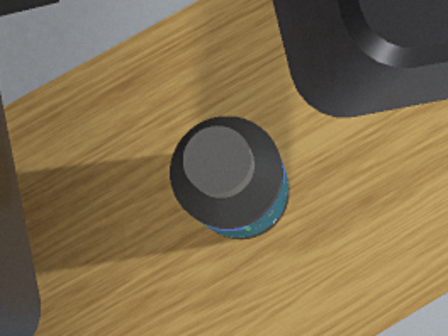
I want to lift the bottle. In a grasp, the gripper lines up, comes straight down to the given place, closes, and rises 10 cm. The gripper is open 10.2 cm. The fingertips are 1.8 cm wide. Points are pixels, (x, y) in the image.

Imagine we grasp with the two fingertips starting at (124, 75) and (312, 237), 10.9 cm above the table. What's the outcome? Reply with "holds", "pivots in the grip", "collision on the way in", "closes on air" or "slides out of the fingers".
closes on air
